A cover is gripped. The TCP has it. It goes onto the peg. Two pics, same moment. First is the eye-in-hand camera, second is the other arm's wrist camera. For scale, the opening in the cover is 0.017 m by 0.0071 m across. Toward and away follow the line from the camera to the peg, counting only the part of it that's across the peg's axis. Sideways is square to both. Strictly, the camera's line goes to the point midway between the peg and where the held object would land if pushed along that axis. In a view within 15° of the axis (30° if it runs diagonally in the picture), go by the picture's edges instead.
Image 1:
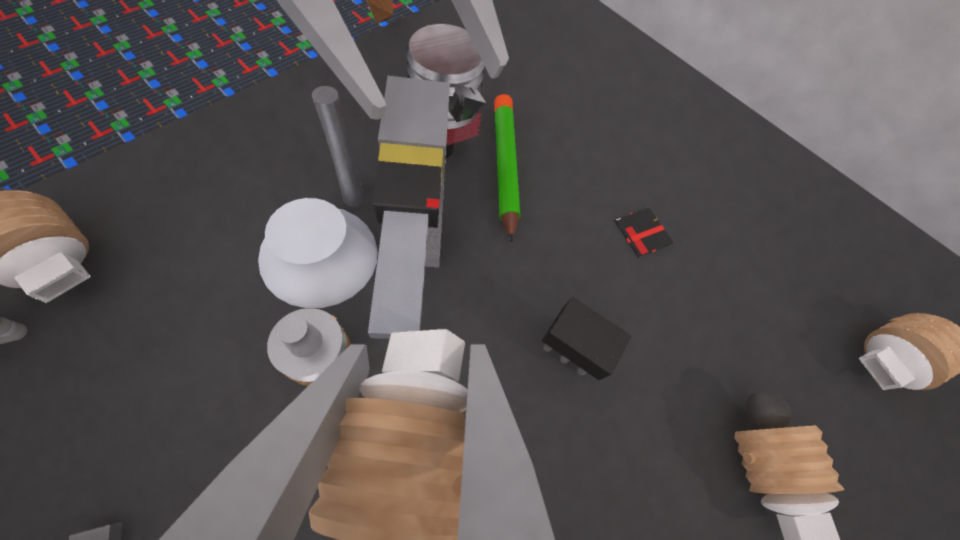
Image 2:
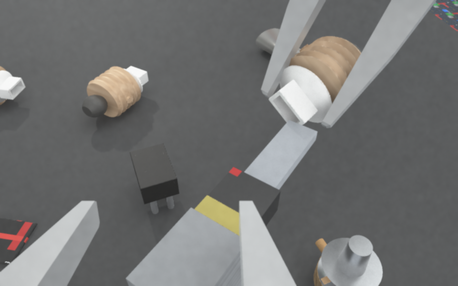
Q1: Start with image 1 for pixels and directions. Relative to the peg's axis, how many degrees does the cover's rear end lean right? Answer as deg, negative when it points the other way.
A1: -7
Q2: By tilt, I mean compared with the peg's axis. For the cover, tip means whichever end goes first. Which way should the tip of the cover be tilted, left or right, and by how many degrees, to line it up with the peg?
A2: Left, 7 degrees
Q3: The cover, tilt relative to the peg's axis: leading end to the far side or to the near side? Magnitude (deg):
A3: 2° to the far side
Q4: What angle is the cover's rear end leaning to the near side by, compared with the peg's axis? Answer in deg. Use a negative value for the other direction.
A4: 2
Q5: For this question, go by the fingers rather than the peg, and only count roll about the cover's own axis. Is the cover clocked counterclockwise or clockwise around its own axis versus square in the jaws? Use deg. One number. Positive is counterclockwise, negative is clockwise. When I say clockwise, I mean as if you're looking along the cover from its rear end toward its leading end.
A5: 28
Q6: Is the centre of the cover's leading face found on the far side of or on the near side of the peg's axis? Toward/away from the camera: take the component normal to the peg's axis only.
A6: Near side
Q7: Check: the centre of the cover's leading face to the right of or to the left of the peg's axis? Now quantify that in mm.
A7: 10.5 mm right
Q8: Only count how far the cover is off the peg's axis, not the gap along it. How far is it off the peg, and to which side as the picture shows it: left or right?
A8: 10.5 mm to the right
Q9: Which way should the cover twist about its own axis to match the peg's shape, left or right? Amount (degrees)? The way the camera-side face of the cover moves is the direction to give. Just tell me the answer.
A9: 35° right
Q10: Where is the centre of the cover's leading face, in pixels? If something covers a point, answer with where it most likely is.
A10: (428, 337)
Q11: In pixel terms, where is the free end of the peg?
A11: (394, 336)
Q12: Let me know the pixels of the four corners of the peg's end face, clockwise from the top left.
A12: (367, 332), (418, 335), (419, 340), (370, 338)
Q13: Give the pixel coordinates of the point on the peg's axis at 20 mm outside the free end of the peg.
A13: (387, 400)
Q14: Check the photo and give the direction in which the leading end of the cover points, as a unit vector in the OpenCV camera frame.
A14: [0.13, -0.88, 0.45]
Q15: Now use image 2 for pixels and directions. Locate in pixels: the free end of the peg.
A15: (302, 130)
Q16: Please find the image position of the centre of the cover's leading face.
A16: (286, 111)
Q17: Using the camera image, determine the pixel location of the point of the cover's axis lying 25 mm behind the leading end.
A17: (312, 88)
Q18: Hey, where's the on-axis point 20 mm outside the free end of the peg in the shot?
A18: (318, 109)
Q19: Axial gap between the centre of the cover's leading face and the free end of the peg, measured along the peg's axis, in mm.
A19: 1.6 mm
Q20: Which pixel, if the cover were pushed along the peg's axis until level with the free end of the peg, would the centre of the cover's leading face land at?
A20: (284, 112)
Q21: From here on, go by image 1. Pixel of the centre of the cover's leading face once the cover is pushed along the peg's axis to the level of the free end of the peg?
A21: (428, 332)
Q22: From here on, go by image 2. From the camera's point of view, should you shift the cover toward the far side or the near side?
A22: The far side
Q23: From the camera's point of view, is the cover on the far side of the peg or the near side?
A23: The near side
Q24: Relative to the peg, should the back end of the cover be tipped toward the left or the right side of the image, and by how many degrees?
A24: Toward the left side, 6 degrees
